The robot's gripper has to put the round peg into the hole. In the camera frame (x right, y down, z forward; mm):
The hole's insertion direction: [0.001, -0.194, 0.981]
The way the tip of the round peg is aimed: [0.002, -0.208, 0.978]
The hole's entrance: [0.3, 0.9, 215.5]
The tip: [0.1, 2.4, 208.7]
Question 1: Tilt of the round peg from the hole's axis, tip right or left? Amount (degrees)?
0 degrees
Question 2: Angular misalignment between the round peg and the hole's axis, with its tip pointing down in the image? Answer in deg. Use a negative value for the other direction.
-1
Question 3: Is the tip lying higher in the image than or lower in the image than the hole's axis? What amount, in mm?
lower, 0.2 mm
